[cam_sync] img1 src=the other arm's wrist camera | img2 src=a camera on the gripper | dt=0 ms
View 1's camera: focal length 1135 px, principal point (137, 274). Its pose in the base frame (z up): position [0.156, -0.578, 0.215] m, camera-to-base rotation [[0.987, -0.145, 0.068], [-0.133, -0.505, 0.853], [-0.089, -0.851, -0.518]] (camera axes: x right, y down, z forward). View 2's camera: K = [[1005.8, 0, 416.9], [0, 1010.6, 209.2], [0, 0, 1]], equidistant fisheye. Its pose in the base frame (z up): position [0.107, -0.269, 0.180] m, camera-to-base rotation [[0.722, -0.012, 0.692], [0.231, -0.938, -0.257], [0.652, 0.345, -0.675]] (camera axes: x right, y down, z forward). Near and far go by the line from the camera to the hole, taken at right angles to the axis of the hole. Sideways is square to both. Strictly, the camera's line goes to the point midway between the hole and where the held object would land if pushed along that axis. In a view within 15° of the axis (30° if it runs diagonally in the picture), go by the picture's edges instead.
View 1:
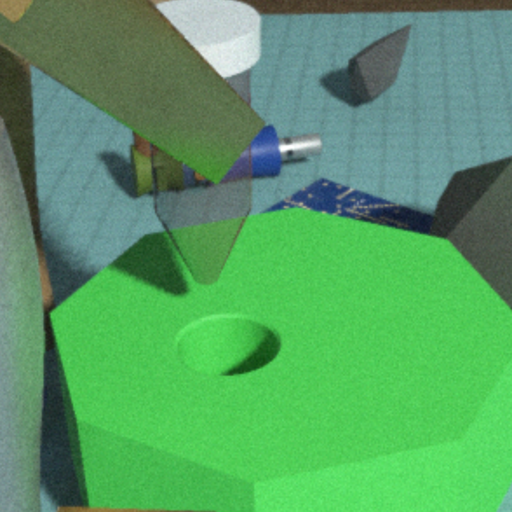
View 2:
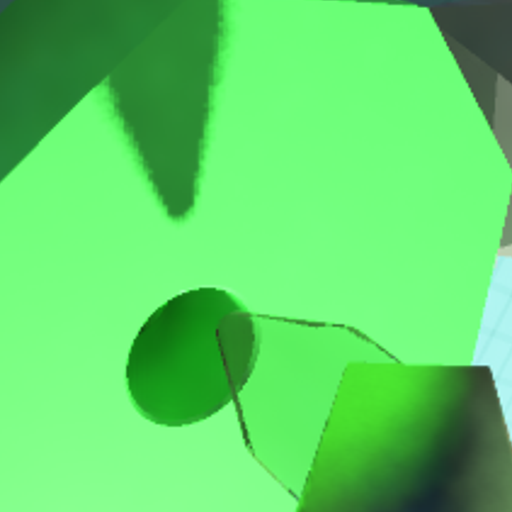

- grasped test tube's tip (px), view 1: (206, 278)
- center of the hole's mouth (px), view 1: (227, 343)
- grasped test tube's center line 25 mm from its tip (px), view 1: (202, 193)
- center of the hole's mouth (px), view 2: (194, 357)
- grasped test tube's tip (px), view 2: (232, 328)
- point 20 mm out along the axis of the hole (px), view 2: (257, 414)
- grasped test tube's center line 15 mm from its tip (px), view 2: (285, 375)
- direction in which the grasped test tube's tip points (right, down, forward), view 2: [-0.65, -0.39, 0.65]
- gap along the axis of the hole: 13 mm
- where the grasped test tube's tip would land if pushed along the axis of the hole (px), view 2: (193, 295)
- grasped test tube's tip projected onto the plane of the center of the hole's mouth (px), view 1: (208, 319)
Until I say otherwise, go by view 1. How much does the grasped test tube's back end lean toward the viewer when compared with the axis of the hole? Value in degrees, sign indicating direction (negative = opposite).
2
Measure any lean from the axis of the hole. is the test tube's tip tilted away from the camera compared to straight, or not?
yes
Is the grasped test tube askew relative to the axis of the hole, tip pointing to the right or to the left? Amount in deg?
1° left
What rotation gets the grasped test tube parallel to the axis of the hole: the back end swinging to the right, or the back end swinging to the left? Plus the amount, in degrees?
1° left
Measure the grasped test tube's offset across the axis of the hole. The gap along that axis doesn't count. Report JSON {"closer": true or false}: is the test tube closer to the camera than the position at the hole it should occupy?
{"closer": false}
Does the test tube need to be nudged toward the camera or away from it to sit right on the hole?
Toward it
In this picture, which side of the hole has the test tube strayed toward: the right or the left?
It has strayed toward the left.
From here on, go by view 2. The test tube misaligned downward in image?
No
